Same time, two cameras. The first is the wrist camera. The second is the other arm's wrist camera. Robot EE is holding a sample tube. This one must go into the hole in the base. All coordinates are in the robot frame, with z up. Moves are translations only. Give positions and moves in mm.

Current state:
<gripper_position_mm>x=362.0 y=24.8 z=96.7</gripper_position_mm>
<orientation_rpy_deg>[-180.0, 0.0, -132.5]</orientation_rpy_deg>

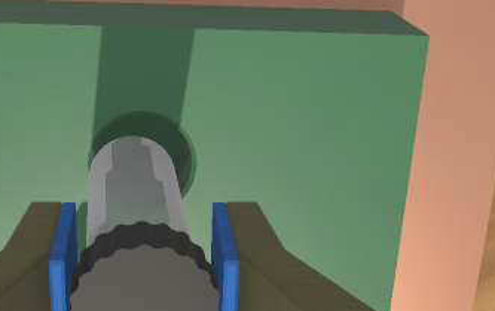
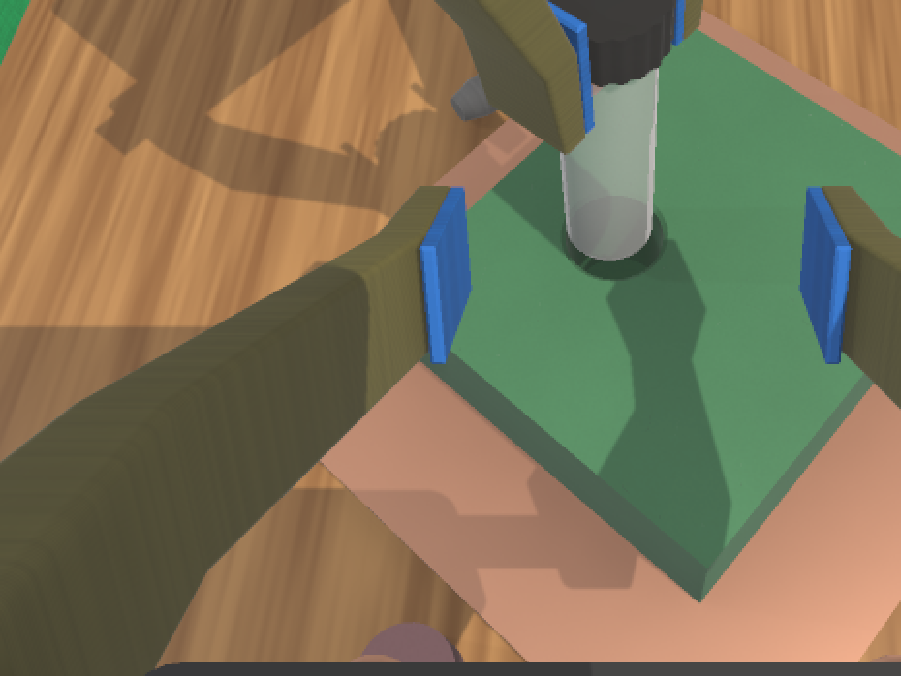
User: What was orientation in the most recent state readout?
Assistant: [-180.0, 0.0, -132.5]
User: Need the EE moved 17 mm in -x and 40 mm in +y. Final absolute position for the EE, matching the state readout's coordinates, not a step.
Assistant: x=345.0 y=64.8 z=96.7
